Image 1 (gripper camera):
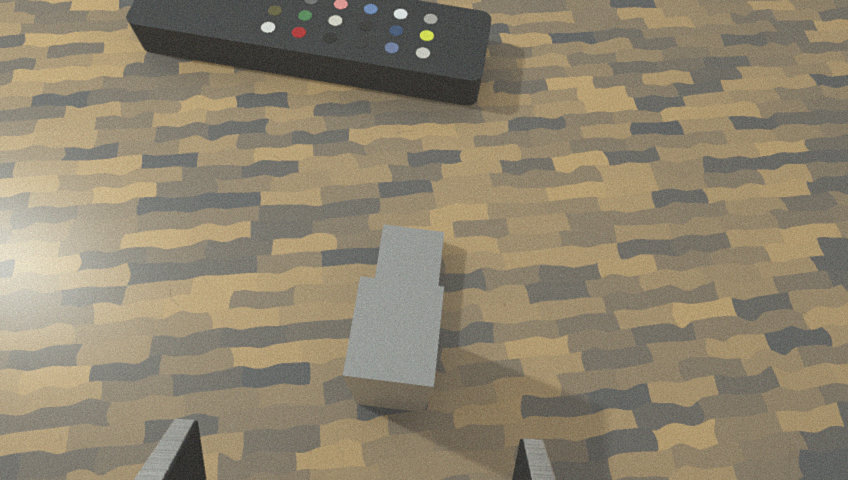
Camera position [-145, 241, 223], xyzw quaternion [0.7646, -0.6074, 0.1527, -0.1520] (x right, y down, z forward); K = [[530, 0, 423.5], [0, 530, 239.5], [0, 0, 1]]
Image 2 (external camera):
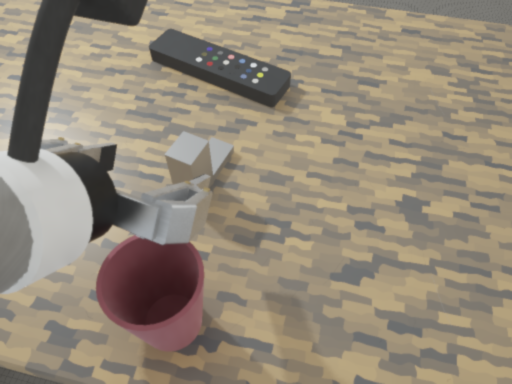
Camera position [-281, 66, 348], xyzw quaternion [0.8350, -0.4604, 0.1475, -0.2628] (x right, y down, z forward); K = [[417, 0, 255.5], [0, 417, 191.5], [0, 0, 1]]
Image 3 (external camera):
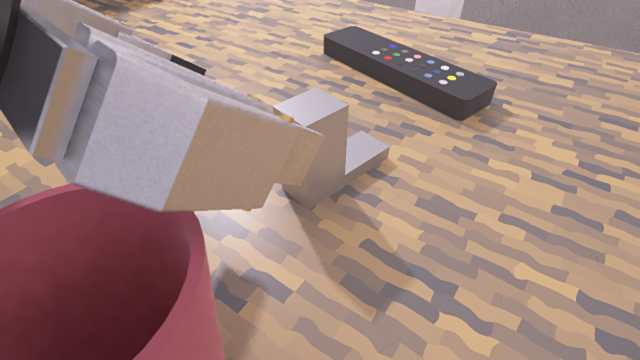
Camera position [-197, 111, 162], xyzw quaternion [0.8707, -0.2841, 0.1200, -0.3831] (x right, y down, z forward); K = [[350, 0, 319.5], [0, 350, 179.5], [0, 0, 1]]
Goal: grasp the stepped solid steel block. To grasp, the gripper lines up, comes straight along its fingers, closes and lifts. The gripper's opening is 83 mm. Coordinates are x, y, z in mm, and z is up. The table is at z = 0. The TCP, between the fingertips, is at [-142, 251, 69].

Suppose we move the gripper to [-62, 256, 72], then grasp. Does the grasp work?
No.

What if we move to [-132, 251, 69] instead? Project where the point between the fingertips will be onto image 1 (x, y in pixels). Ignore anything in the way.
[368, 424]

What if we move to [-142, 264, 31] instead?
[328, 457]
